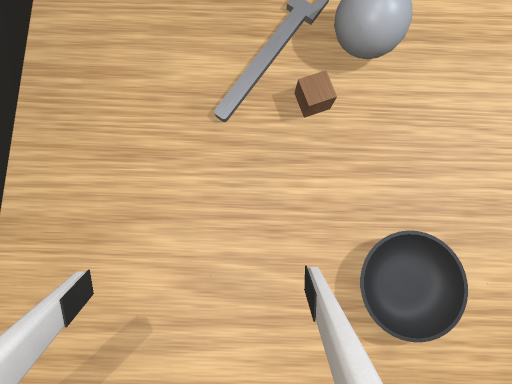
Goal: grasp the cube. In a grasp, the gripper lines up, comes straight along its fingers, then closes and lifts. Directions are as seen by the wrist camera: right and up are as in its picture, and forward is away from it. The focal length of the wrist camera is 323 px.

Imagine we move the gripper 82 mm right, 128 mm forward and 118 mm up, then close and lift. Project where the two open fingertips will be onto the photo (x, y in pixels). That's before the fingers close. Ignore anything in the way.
(256, 109) and (374, 108)

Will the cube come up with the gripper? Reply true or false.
true

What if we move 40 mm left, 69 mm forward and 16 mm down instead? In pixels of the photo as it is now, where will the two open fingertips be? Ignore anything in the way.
(84, 277) and (234, 274)

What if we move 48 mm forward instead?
(129, 261) and (293, 258)

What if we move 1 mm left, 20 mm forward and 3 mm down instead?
(109, 277) and (298, 273)

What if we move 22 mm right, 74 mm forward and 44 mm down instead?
(174, 314) and (319, 311)

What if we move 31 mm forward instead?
(118, 267) and (296, 263)

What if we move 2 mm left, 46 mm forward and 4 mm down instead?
(125, 267) and (290, 264)
